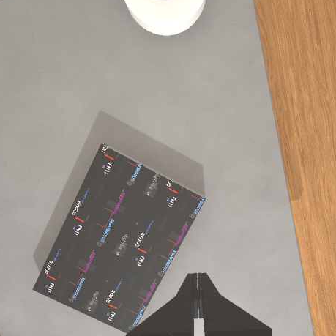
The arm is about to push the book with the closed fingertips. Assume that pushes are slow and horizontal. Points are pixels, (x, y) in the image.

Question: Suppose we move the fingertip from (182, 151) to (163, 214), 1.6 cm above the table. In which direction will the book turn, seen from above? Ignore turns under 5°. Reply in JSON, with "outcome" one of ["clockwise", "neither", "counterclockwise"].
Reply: {"outcome": "clockwise"}
